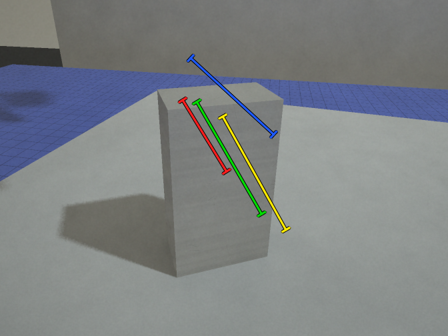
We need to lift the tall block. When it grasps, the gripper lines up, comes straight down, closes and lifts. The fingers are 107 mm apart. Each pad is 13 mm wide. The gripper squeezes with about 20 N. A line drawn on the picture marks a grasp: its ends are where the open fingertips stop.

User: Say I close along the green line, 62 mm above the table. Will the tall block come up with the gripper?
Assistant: Yes
